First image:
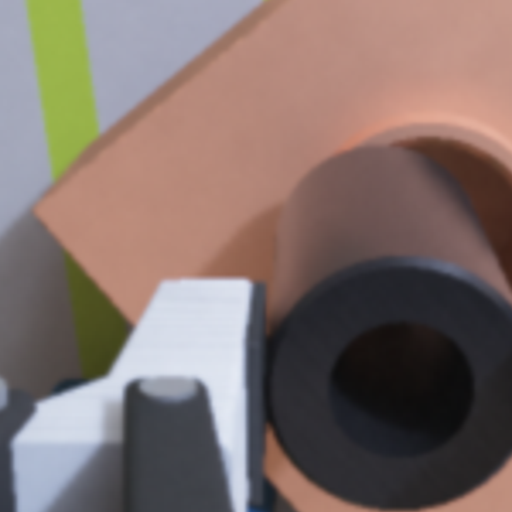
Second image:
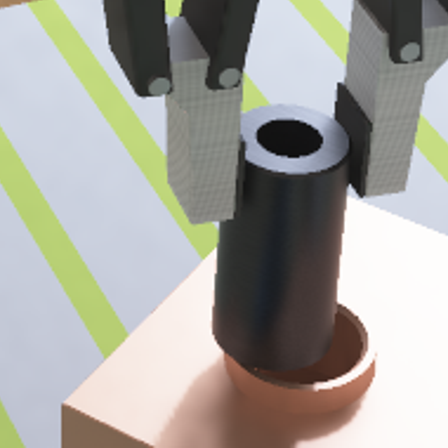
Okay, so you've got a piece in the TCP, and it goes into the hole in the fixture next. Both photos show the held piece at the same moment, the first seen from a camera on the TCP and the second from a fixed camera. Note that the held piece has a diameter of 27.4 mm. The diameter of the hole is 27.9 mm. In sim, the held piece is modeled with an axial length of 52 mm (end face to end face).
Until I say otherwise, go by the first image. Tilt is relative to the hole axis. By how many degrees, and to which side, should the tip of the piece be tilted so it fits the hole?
3° to the right
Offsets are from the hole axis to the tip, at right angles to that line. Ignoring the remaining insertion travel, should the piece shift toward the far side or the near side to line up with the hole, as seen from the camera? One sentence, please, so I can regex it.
It should shift toward the far side.
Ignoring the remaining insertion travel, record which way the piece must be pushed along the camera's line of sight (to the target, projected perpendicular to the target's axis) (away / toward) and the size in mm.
Away, 1.4 mm
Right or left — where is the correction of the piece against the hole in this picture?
Right
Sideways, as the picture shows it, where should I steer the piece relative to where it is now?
Further right
